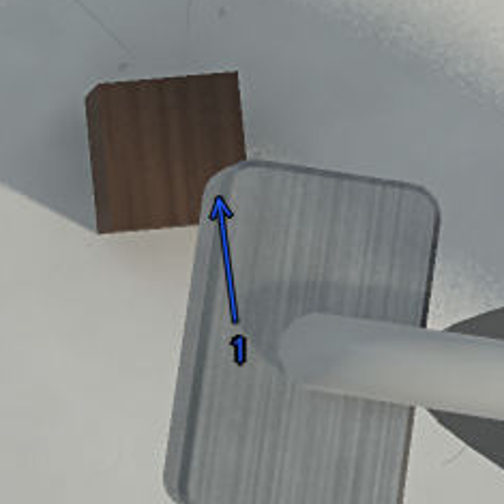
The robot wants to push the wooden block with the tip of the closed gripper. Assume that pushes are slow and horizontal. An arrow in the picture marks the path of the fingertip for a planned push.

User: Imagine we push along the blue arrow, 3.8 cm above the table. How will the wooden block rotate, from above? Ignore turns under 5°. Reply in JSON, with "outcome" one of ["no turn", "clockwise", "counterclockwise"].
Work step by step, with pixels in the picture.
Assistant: The push goes from [235, 321] to [219, 199].
In the picture, it goes mostly up.
The center of mass is at [165, 155]. Projected to the push's height, it's at [170, 152].
The push's line passes right of the center of mass.
Pushing up, right of the center of mass, turns it counterclockwise.
Answer: {"outcome": "counterclockwise"}
